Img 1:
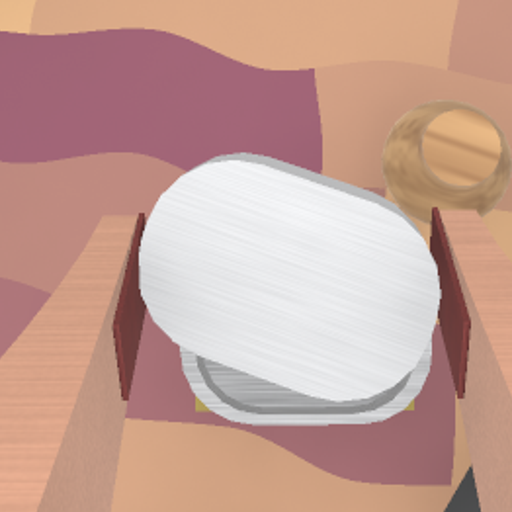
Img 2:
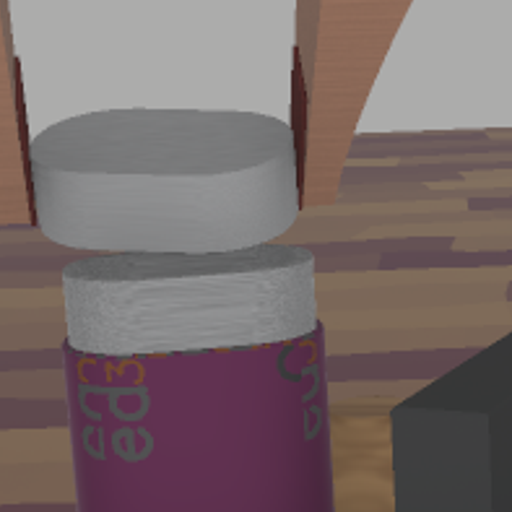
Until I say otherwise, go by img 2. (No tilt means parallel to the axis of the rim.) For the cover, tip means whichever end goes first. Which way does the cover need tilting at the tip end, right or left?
Left

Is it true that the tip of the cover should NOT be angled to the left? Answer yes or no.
no

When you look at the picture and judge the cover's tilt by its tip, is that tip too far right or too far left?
The tip is too far right.

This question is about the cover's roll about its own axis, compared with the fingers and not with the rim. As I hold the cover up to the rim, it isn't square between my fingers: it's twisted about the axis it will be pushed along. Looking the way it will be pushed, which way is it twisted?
Clockwise

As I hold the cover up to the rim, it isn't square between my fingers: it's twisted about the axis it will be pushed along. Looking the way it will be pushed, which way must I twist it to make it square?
Counterclockwise

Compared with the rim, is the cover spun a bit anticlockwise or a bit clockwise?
clockwise

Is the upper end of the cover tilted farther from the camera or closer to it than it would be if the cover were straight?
closer

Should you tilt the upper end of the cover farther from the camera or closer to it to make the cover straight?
farther

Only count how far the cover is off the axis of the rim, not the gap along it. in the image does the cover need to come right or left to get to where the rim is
right

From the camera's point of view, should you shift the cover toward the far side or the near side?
The near side
